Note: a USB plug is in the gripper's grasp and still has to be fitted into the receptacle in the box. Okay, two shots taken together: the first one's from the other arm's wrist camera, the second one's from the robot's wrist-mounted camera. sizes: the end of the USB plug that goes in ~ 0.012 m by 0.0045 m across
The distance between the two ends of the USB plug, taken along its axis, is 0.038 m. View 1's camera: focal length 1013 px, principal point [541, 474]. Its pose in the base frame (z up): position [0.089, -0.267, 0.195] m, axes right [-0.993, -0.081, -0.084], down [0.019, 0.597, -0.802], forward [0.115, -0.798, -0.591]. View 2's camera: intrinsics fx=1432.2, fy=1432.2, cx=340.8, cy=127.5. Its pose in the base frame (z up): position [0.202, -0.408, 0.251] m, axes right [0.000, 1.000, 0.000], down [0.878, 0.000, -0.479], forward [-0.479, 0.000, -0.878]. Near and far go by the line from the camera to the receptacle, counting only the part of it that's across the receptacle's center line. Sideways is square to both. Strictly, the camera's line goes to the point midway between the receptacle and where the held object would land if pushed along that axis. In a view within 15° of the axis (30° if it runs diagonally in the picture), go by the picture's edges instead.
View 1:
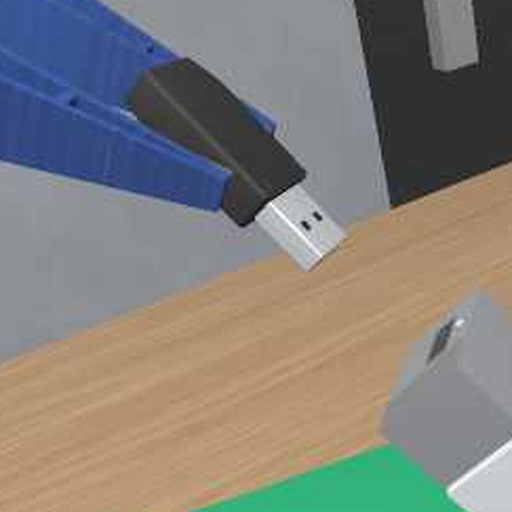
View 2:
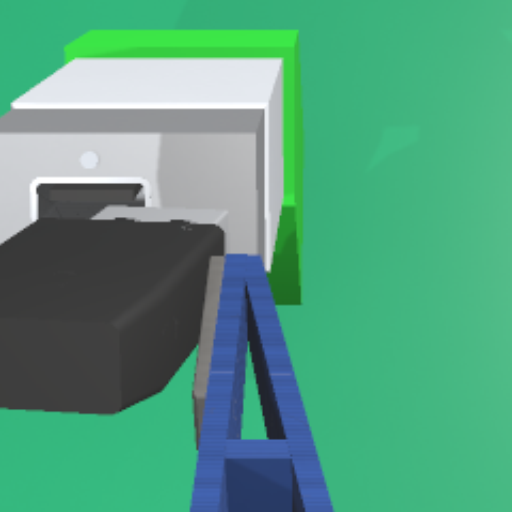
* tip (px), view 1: [328, 254]
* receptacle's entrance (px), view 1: [441, 340]
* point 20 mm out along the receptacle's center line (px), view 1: [362, 268]
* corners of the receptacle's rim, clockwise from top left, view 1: [437, 332], [454, 317], [444, 349], [427, 363]
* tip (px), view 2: [168, 230]
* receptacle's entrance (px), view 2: [91, 204]
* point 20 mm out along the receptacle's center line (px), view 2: [57, 249]
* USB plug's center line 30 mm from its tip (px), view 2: [60, 328]
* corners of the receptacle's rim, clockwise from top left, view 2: [36, 183], [144, 183], [145, 224], [38, 224]
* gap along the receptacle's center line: 27.5 mm
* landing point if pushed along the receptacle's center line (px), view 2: [196, 171]
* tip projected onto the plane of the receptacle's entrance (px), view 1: [444, 361]

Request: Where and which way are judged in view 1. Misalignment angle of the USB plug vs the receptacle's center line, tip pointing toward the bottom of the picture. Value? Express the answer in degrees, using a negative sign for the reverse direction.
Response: +3.9

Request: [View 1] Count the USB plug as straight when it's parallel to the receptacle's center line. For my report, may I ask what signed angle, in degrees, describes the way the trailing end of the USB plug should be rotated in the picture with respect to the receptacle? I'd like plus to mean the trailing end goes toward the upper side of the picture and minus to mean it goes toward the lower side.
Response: -3.9°

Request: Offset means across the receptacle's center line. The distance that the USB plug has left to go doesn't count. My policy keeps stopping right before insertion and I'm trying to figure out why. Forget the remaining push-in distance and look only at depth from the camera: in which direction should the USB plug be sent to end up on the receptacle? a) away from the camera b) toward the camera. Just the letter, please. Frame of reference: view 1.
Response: a

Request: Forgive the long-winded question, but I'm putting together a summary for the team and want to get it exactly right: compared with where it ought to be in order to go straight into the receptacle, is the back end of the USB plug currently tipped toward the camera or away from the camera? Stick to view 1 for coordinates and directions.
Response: Away

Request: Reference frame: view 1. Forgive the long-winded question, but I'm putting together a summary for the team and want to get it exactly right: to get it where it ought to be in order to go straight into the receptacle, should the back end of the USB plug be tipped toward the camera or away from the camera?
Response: Toward
